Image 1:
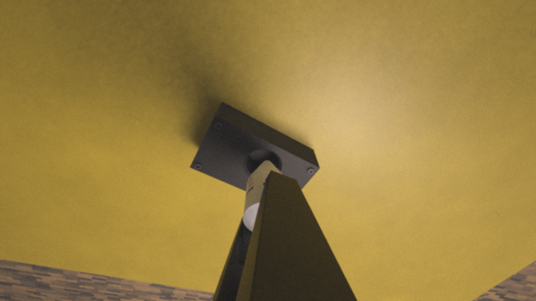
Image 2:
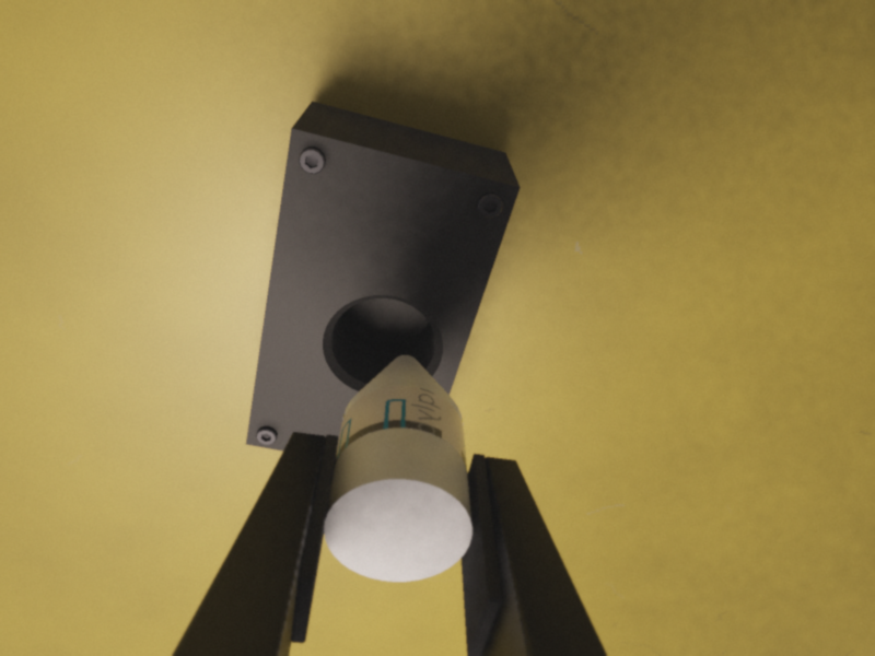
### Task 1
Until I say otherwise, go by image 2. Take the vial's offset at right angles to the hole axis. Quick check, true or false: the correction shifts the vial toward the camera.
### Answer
True
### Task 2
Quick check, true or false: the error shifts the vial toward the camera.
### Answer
False
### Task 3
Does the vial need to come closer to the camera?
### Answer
Yes.
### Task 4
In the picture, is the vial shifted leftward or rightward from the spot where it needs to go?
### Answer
It's shifted rightward.
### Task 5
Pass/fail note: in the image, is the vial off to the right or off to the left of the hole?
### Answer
Off to the right
